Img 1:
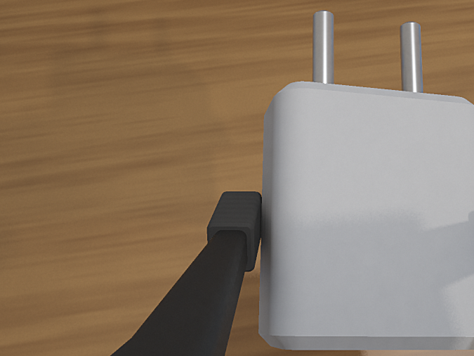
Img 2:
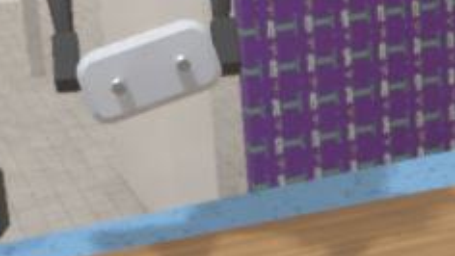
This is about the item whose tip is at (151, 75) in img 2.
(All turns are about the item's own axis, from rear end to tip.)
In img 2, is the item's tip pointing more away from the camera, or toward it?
toward
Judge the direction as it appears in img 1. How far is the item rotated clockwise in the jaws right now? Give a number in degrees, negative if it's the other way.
+14
